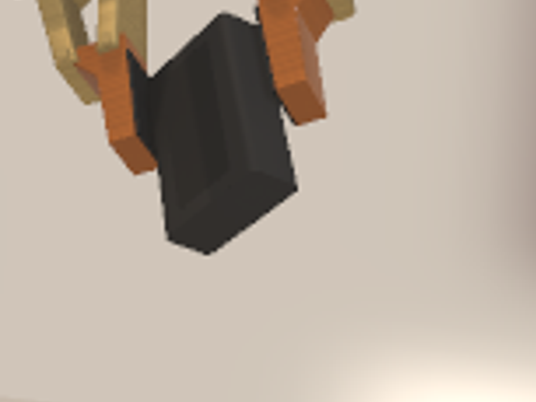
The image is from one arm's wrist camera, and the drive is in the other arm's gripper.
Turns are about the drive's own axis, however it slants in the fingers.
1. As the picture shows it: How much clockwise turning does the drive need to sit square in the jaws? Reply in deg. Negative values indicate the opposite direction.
30.3

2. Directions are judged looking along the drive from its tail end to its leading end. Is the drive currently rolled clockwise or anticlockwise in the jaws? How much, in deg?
clockwise, 30.3°

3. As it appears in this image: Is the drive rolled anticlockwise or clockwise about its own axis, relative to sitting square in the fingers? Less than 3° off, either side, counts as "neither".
anticlockwise

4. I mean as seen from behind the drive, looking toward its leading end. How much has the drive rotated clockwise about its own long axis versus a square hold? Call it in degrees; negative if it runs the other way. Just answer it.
30.3
